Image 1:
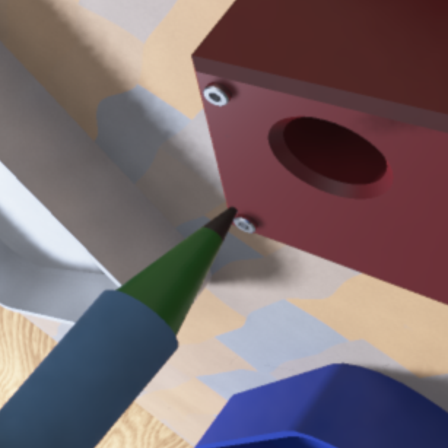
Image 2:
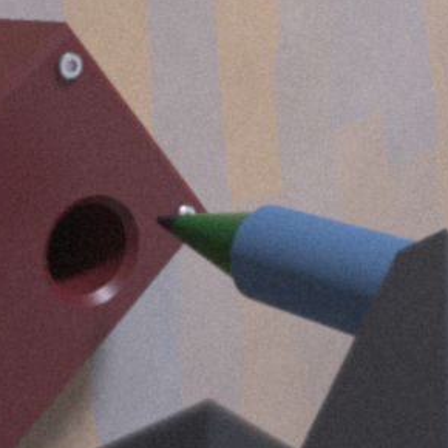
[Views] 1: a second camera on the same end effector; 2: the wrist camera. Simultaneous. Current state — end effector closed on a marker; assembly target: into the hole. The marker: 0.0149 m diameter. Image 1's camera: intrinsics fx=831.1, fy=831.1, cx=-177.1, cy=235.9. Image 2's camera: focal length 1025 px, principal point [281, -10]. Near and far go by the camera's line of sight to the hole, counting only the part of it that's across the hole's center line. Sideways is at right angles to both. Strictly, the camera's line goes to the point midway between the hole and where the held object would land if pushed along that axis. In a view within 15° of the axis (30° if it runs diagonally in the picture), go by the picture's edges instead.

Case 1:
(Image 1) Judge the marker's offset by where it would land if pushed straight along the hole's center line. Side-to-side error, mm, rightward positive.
-7.0 mm

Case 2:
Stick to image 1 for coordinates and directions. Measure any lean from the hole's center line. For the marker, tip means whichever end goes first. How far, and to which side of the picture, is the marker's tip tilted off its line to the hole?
3° to the right

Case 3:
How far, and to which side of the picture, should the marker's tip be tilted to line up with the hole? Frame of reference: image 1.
3° to the left

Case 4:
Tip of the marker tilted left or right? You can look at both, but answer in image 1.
Right

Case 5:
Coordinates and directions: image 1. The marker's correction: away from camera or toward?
Toward the camera.

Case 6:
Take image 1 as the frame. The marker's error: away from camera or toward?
Away from the camera.

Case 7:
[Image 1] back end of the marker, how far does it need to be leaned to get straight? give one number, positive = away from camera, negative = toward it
+3°
